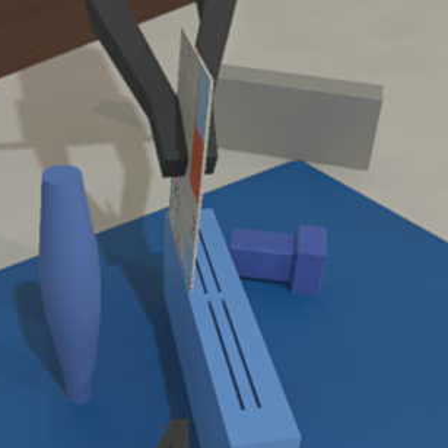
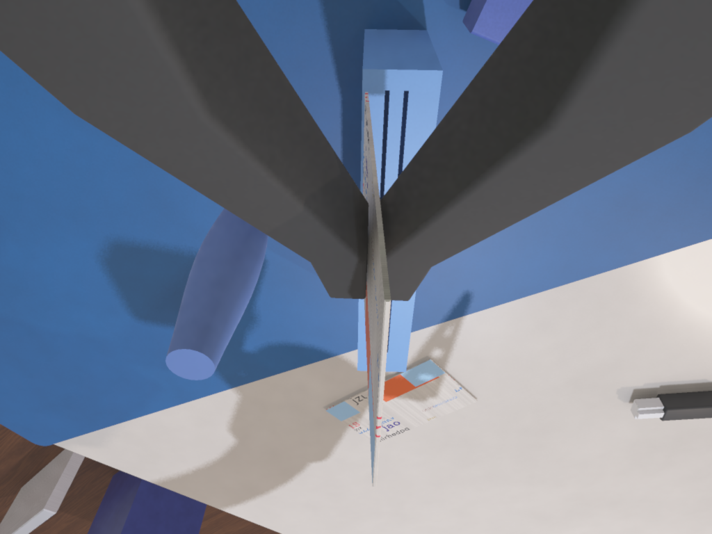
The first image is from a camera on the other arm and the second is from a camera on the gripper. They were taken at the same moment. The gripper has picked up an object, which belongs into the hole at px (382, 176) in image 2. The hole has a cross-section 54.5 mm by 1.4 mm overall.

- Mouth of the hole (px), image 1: (193, 252)
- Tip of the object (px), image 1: (179, 251)
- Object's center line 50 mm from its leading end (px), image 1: (188, 143)
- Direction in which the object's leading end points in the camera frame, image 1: [-0.10, 0.83, 0.55]
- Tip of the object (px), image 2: (364, 177)
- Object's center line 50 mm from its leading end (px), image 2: (371, 279)
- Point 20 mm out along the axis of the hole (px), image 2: (384, 209)
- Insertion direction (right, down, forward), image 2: [0.03, -0.63, 0.78]
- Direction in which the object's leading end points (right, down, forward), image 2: [-0.02, -0.63, 0.78]
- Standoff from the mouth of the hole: 1.4 mm
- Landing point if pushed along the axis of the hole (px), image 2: (364, 175)
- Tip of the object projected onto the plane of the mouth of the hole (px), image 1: (179, 253)
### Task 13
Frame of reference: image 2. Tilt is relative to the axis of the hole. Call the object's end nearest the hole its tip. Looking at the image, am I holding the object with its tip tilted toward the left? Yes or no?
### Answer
Yes
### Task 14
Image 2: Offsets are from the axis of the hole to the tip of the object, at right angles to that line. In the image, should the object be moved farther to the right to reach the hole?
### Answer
Yes
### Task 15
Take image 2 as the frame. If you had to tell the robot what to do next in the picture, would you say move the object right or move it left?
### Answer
I'd say move it right.
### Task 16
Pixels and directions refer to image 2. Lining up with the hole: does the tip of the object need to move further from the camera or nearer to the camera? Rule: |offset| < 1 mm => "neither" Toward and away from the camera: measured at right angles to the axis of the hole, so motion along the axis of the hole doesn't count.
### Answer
neither
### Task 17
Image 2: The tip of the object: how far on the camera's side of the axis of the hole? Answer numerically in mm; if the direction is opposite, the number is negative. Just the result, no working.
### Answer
+0.4
